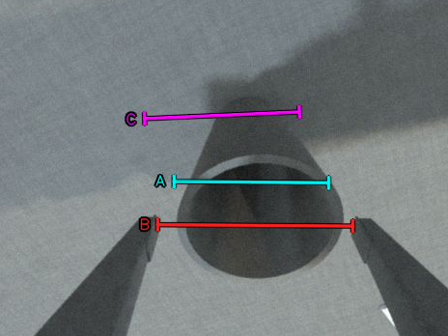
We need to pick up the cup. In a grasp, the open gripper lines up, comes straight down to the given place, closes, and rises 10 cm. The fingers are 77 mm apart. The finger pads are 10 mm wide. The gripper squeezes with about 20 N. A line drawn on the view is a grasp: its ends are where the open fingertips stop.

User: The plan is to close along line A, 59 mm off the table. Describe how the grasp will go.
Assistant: It's held firmly, and lifts cleanly.
